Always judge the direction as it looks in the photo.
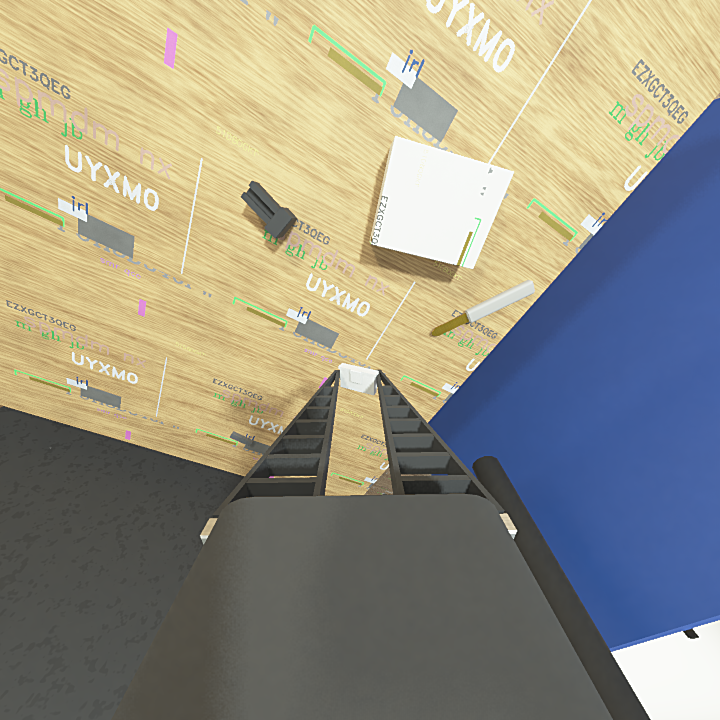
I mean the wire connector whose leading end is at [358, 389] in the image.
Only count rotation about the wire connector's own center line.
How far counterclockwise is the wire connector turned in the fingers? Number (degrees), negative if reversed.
-26

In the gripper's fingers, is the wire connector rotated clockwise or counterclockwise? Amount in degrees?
26° clockwise
